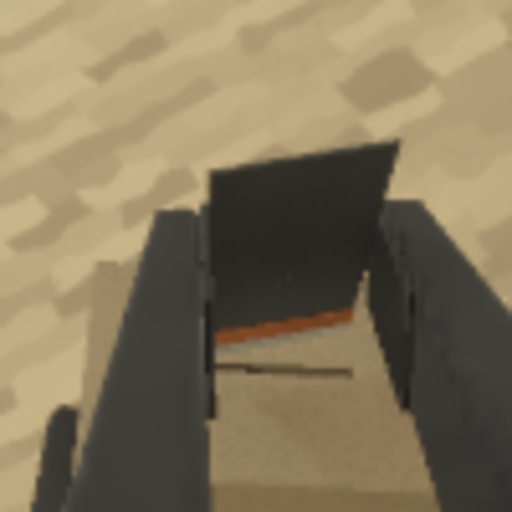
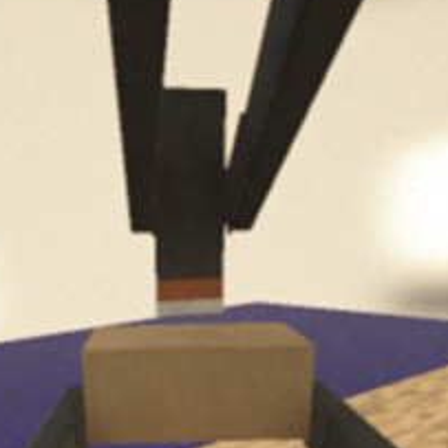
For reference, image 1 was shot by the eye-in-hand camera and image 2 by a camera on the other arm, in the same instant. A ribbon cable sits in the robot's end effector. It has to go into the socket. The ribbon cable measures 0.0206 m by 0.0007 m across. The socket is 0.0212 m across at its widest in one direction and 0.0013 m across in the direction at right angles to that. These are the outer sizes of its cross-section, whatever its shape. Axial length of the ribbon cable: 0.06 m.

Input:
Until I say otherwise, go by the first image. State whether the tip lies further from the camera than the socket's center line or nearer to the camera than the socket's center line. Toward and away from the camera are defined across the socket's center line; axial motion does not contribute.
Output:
Further
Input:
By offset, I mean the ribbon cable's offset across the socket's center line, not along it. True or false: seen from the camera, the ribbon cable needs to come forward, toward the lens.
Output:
True
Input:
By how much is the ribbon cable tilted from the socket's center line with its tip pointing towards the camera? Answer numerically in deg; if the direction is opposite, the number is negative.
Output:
0
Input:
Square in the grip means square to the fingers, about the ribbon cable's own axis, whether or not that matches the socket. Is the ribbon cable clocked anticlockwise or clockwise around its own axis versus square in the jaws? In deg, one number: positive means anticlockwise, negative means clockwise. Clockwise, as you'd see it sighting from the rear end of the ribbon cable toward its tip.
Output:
8
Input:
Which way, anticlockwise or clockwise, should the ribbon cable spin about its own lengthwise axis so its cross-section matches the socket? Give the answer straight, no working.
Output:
Clockwise
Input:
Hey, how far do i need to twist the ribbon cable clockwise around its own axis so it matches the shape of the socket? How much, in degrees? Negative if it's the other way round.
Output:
13
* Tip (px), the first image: (280, 342)
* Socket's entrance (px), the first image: (280, 369)
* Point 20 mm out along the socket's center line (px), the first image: (286, 325)
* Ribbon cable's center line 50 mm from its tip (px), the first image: (299, 196)
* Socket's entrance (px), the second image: (192, 333)
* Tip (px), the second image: (190, 314)
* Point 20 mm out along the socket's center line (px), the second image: (192, 263)
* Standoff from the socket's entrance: 5 mm
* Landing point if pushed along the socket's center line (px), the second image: (190, 331)
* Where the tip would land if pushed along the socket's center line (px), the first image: (278, 353)
